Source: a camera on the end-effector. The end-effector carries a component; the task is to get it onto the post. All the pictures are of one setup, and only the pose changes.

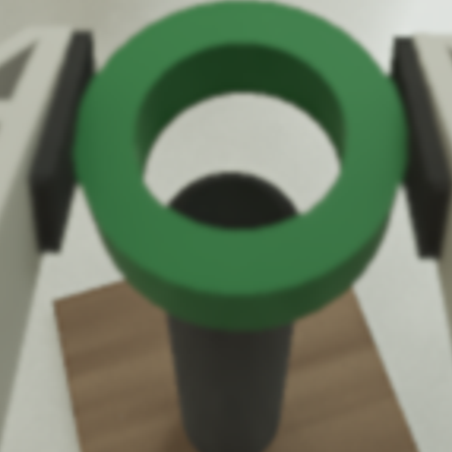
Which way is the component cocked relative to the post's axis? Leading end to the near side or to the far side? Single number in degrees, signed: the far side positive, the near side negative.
3
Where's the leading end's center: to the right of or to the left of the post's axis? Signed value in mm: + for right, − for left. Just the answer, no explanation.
1.1
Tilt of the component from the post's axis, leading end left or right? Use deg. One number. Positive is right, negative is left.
2
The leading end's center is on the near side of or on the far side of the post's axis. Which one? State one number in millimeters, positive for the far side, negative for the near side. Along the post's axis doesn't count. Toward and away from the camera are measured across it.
1.3
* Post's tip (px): [230, 228]
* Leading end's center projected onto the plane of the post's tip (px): [241, 216]

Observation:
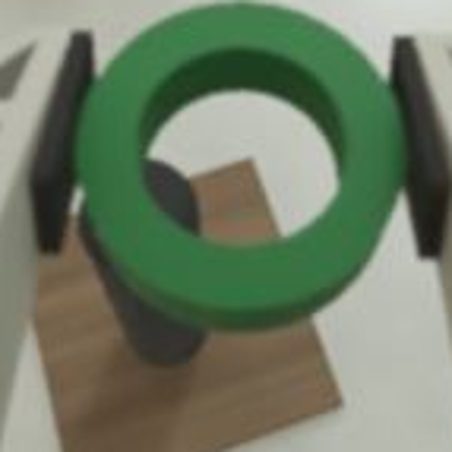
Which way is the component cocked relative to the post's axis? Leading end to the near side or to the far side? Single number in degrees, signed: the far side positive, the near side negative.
0
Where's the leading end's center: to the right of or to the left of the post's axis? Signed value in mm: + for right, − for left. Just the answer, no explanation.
11.0
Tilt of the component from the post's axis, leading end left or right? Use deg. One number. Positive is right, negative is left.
0
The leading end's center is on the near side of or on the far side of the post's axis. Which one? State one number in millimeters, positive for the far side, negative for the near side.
-7.6
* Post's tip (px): [136, 209]
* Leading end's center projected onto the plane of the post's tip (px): [238, 257]

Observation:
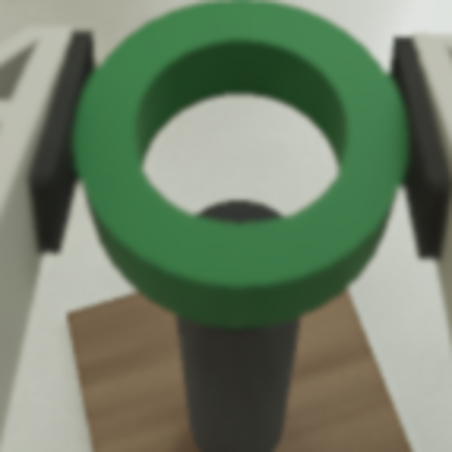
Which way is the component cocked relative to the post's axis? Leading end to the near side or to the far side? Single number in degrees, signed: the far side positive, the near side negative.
0
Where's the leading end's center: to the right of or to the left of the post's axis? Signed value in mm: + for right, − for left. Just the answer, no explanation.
0.0
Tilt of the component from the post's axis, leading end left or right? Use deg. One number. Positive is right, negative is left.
0
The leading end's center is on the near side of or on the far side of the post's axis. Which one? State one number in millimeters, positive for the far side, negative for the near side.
0.0
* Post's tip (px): [239, 254]
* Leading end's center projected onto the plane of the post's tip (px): [239, 254]

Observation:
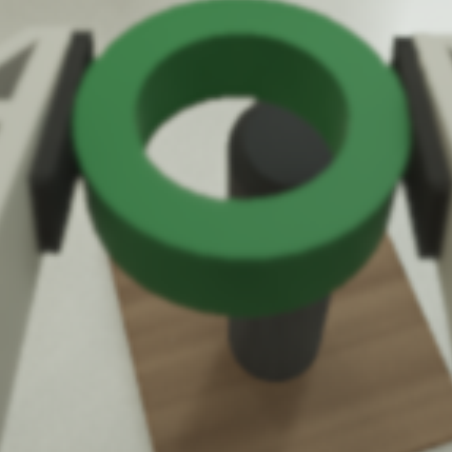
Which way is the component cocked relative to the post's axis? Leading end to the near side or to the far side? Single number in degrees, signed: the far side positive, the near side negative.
-8
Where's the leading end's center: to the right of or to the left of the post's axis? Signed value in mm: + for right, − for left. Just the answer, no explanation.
-5.2
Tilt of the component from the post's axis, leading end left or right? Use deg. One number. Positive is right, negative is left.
-1
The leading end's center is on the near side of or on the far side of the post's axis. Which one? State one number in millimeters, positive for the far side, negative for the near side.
-11.0
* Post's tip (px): [295, 139]
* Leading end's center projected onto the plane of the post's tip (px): [238, 232]

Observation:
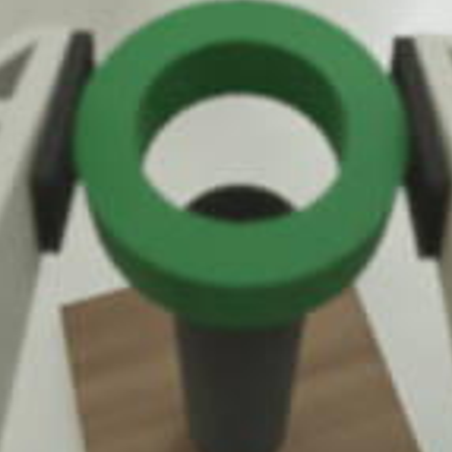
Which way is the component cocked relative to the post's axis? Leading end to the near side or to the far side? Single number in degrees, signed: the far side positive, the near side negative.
0
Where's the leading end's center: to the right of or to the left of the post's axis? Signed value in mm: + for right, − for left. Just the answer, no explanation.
-0.1
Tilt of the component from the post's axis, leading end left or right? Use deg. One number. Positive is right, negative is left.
0
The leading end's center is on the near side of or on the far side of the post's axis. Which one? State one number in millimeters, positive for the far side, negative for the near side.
2.2
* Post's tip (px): [240, 242]
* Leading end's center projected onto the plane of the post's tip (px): [239, 221]

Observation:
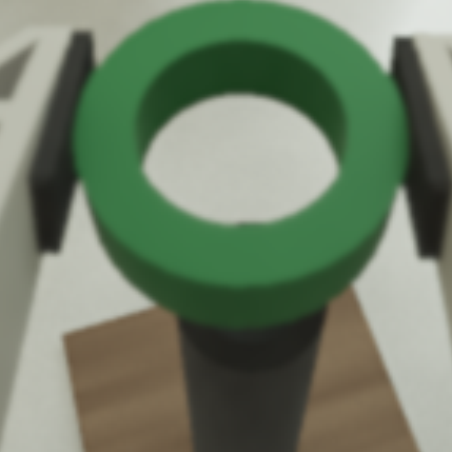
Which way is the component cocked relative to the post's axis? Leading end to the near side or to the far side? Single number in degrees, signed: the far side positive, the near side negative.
0
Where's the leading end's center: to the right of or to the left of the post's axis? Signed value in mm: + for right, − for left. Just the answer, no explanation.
-1.3
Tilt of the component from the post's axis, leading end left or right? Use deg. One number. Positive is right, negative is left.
0
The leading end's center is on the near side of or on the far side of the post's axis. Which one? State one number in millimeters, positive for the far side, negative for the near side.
6.2
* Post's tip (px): [251, 284]
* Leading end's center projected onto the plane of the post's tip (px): [239, 222]

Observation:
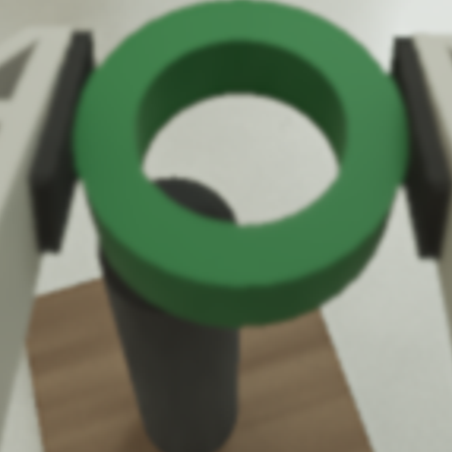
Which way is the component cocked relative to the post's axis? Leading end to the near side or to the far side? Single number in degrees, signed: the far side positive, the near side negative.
0
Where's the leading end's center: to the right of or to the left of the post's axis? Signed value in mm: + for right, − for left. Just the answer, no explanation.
7.1
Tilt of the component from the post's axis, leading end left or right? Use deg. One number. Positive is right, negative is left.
0
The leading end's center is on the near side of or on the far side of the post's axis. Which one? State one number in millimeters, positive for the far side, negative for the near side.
-0.7
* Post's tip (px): [168, 232]
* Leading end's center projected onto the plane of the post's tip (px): [239, 234]

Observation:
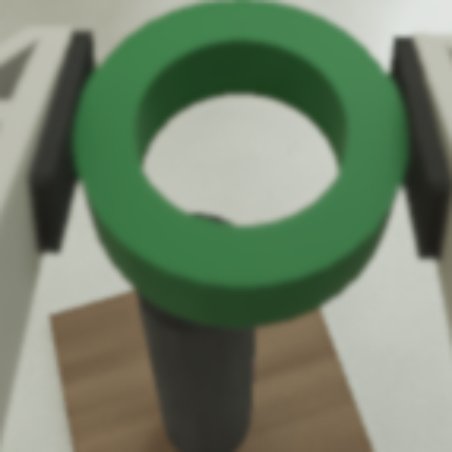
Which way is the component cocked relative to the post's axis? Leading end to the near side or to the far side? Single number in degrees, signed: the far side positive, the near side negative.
0
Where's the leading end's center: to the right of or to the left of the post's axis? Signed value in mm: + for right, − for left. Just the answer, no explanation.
4.7
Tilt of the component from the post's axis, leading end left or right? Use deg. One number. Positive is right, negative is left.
0
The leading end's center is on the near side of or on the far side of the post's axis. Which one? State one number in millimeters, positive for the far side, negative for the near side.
-3.5
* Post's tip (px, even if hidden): [196, 263]
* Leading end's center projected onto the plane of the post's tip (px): [238, 291]
